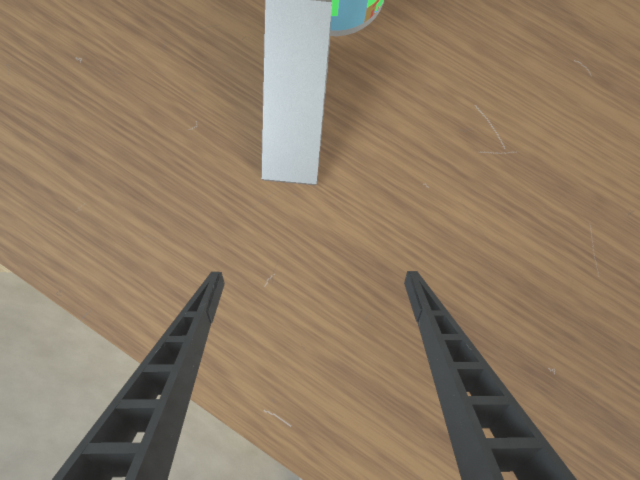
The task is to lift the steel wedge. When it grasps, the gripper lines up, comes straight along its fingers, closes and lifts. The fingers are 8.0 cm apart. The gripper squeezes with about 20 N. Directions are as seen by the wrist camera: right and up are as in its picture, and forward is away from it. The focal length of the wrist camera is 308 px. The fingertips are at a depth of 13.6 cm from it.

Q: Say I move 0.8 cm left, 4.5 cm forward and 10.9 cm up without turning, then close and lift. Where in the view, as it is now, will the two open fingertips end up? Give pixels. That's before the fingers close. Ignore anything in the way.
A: [234, 81] and [370, 82]

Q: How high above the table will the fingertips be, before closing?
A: 2.7 cm

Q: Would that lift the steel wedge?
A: Yes.

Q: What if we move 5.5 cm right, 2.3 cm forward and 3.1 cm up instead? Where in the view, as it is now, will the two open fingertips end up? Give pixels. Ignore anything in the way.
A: [344, 212] and [499, 212]

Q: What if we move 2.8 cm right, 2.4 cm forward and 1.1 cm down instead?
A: [292, 293] and [445, 292]

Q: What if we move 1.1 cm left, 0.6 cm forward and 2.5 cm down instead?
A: [204, 329] and [378, 328]

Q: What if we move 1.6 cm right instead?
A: [259, 277] and [441, 277]

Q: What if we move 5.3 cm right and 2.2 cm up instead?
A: [344, 226] and [525, 226]

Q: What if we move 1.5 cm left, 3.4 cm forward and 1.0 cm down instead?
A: [215, 288] and [361, 288]

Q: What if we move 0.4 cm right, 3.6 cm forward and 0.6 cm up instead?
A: [251, 259] and [394, 258]
